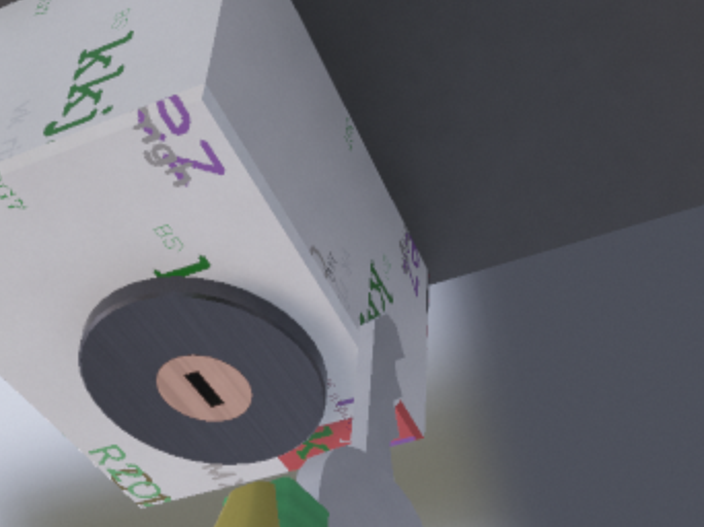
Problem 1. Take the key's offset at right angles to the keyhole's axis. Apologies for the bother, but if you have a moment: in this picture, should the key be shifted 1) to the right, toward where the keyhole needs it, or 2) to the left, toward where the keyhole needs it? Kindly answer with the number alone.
2
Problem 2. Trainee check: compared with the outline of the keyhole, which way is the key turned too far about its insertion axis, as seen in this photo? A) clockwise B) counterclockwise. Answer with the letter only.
B
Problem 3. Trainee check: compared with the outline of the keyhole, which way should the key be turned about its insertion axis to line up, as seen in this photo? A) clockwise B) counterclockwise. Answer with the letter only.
A
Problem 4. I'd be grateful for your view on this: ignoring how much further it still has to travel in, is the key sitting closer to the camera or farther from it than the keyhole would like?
closer
